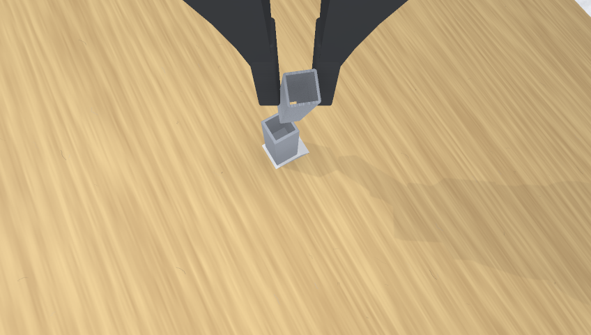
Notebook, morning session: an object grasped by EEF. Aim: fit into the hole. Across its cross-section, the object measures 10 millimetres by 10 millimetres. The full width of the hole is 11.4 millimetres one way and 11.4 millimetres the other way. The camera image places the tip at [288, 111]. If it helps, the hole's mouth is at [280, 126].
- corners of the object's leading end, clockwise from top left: [276, 102], [297, 99], [300, 120], [280, 123]
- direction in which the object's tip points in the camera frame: [-0.09, -0.06, 0.99]
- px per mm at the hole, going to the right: 2.0
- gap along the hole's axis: 11.4 mm
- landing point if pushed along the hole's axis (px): [288, 121]
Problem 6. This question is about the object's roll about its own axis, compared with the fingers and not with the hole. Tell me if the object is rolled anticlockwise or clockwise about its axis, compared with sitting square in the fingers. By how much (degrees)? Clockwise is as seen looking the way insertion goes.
anticlockwise, 9°
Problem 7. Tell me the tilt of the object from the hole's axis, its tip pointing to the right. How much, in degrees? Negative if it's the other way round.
-3
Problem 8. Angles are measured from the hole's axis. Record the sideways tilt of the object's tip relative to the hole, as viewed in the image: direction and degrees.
Left, 3°
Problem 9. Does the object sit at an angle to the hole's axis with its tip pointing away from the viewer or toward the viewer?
away
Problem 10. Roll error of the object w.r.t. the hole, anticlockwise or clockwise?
clockwise
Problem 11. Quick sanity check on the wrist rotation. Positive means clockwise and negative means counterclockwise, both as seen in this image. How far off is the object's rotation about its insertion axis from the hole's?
21°
